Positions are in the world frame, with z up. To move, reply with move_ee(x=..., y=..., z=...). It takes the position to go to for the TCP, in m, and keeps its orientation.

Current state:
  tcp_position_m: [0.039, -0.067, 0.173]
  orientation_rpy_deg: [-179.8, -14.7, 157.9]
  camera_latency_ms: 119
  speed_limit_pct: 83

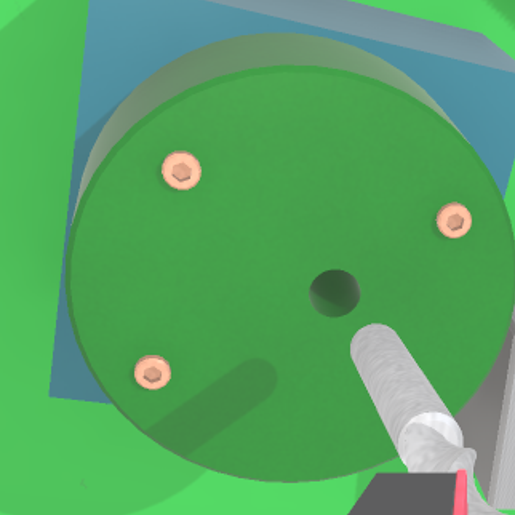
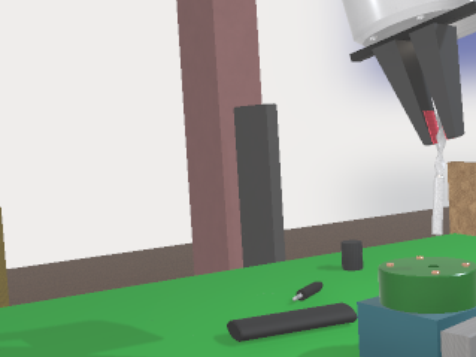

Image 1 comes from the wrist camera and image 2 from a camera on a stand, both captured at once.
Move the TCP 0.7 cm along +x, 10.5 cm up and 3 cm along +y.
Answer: move_ee(x=0.046, y=-0.037, z=0.278)
